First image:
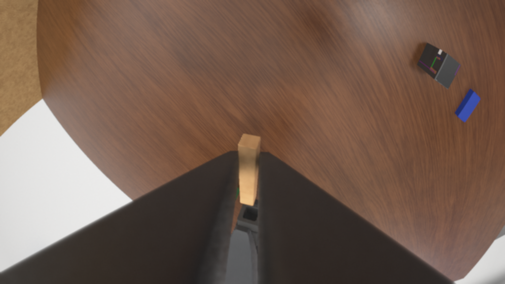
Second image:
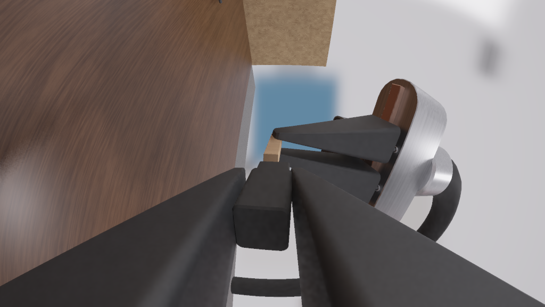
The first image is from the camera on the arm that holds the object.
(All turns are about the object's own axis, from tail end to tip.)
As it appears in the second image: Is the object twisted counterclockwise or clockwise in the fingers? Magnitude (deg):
Counterclockwise, 13°
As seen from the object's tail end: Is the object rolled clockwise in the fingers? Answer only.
Yes
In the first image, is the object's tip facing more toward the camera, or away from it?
Away
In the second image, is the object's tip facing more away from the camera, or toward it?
Toward
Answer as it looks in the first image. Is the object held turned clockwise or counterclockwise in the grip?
Clockwise
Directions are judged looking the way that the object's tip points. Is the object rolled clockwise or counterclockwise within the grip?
Clockwise
